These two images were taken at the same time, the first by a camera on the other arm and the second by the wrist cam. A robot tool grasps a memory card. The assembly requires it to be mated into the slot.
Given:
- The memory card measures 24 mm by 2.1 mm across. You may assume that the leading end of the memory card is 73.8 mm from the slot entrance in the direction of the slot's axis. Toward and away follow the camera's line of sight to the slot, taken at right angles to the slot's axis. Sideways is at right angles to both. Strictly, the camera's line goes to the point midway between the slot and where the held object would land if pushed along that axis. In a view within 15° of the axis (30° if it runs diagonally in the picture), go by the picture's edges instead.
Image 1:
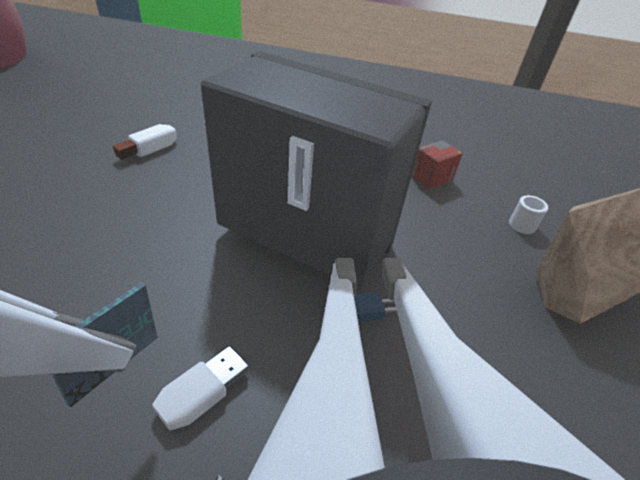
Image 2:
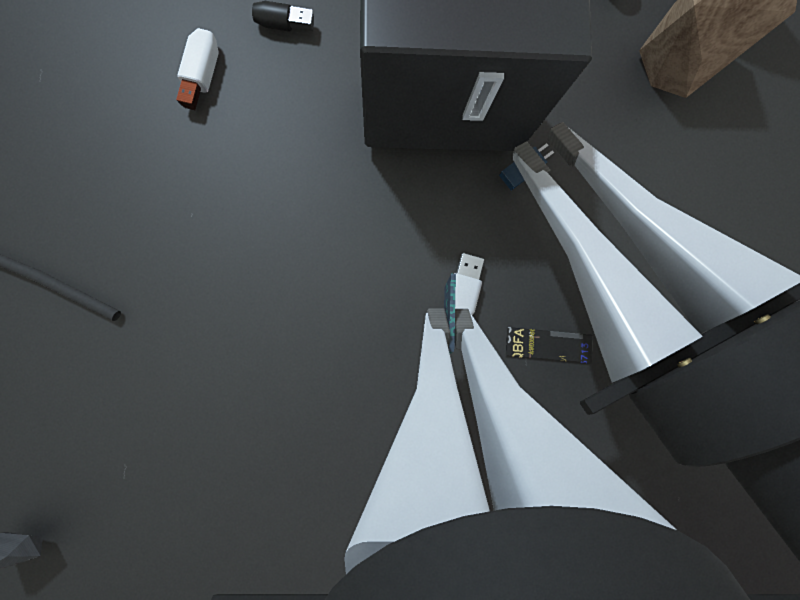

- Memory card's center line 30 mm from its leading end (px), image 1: (62, 375)

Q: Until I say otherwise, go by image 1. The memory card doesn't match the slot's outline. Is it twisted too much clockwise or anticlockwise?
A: anticlockwise

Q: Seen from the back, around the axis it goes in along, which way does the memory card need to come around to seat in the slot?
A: Clockwise
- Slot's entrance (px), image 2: (481, 101)
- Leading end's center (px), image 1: (150, 311)
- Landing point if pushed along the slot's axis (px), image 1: (274, 197)
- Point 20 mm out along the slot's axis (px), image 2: (482, 146)
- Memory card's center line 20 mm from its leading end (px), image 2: (448, 325)
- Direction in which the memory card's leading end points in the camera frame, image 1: [0.52, -0.48, 0.71]
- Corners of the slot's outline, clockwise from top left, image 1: (295, 147), (304, 150), (301, 203), (293, 200)
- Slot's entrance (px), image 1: (298, 176)
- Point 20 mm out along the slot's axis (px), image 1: (271, 201)
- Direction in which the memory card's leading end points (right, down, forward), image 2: [0.05, -0.98, 0.19]

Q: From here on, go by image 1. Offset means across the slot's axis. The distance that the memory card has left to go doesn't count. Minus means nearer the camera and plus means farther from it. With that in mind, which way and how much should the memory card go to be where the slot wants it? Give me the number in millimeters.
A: -19.2 mm

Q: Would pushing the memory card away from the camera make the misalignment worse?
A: Yes
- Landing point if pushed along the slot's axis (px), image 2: (448, 119)

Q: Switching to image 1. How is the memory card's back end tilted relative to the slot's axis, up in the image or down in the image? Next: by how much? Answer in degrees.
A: Up, 6°

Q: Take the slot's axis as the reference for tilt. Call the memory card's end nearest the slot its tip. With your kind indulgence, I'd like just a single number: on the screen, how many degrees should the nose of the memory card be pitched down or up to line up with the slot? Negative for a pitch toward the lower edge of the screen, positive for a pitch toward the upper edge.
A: +6°
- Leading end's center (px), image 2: (449, 280)

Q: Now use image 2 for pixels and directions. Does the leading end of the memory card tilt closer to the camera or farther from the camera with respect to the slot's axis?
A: Farther

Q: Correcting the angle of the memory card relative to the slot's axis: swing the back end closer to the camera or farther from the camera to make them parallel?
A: Farther

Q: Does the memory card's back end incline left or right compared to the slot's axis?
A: Left
